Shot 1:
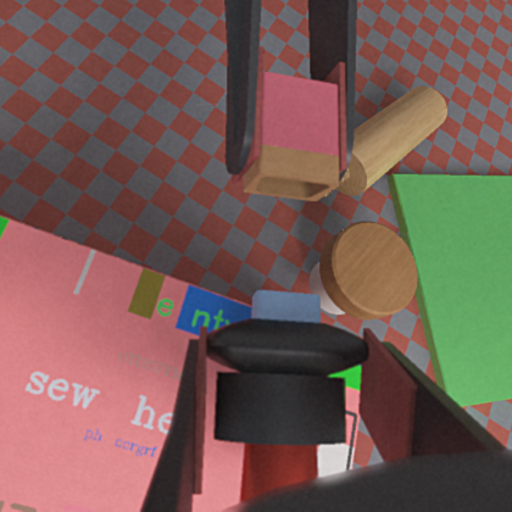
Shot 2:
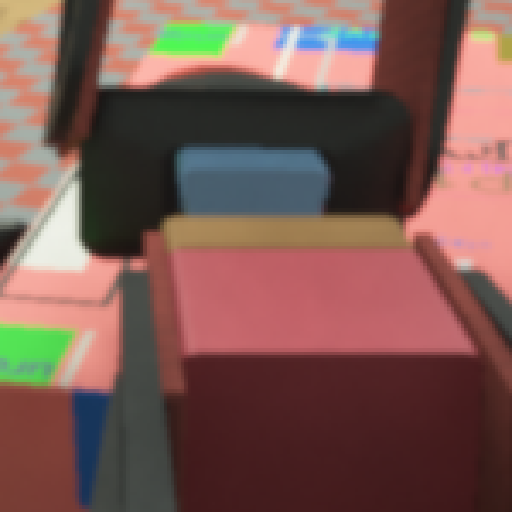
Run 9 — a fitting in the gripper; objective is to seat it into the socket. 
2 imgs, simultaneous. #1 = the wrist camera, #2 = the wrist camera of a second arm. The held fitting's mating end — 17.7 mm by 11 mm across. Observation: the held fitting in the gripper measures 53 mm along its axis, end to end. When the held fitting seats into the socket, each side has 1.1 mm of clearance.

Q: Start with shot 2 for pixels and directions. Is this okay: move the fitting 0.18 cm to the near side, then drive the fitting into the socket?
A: Yes. It's already straight, so go ahead.
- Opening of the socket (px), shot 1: (289, 188)
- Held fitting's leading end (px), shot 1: (283, 294)
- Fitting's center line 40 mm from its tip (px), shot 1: (280, 455)
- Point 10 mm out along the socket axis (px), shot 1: (289, 222)
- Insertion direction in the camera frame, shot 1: [0.05, -0.96, 0.27]
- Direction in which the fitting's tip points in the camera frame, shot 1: [0.05, -0.96, 0.27]
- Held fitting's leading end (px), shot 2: (253, 211)
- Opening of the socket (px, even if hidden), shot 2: (279, 298)
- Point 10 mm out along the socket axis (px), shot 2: (267, 260)
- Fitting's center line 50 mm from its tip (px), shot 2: (218, 102)
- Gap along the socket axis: 3.00 cm
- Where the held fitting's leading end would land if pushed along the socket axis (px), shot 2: (287, 314)
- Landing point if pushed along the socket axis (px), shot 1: (285, 189)
